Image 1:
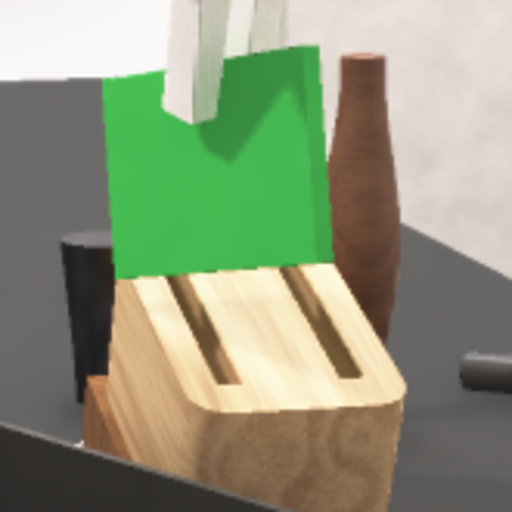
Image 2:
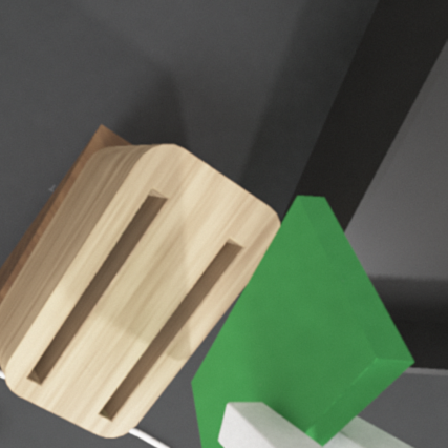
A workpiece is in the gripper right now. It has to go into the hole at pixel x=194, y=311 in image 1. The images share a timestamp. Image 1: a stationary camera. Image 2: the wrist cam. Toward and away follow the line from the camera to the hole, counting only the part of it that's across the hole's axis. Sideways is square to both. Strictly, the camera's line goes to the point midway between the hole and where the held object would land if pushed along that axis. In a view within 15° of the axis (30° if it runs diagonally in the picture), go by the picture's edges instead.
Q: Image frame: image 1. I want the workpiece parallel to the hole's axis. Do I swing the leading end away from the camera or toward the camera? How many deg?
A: 29° away
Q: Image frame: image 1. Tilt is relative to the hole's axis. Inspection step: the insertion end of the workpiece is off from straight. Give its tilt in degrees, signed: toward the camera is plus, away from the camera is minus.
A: 29°
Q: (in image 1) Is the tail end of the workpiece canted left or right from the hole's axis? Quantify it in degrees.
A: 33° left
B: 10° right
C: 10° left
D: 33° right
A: C
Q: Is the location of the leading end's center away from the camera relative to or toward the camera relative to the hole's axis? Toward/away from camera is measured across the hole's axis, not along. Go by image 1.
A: toward
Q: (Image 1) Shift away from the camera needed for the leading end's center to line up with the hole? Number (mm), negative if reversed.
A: 17.3
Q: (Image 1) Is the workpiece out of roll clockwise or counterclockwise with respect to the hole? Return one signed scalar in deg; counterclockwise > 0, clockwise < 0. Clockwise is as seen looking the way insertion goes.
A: 29
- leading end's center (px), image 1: (219, 271)
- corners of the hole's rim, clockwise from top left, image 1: (150, 245), (172, 244), (242, 383), (217, 384)
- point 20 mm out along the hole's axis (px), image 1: (201, 237)
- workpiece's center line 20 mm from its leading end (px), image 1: (213, 184)
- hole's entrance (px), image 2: (166, 335)
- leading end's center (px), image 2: (244, 306)
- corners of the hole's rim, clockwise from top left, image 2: (229, 237), (244, 247), (112, 420), (98, 413)
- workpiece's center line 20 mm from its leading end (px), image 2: (260, 362)
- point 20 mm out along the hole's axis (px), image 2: (199, 359)
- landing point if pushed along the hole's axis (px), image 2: (204, 287)
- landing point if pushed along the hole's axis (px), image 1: (211, 349)
